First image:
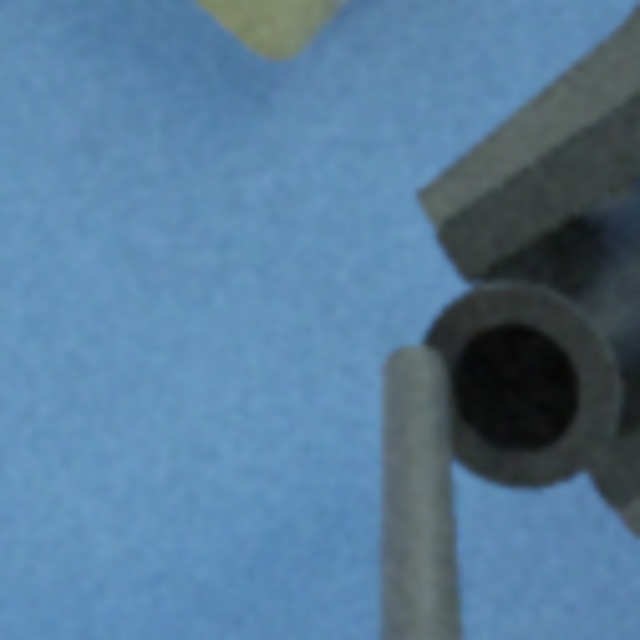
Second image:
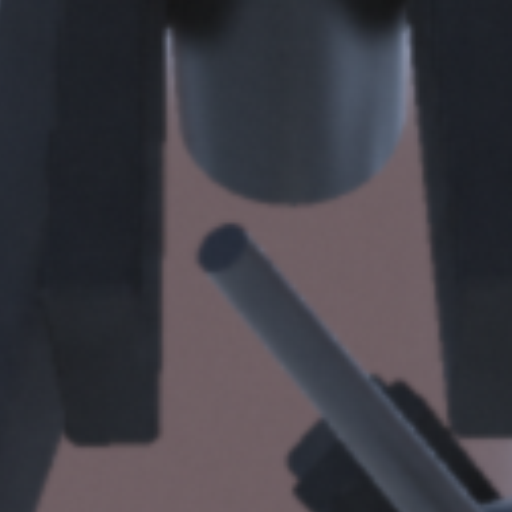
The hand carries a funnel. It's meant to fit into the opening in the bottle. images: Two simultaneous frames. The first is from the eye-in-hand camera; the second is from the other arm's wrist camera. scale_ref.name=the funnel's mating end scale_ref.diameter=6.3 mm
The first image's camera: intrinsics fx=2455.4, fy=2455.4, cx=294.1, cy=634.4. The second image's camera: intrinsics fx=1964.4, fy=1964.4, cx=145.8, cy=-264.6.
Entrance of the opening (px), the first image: [515, 388]
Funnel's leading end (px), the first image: [413, 371]
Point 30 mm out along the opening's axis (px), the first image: [387, 499]
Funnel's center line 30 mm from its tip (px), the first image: [420, 615]
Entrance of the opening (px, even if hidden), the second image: [290, 113]
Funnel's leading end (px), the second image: [222, 247]
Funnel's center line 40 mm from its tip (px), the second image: [424, 491]
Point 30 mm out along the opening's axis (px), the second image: [298, 314]
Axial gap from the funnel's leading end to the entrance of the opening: 17.1 mm
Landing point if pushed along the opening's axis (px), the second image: [211, 128]
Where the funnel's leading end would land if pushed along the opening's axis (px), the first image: [485, 317]
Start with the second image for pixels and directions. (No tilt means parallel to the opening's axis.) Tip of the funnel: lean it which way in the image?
Right
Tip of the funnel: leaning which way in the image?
Left
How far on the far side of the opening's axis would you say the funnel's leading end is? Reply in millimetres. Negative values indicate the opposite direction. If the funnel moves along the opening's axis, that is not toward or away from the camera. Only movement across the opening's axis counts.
-1.0
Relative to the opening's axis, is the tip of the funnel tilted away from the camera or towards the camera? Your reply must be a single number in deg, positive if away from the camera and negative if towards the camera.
8.1
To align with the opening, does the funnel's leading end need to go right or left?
Right
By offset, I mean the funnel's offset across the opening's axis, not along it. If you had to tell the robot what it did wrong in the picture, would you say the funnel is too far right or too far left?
I'd say it's too far left.
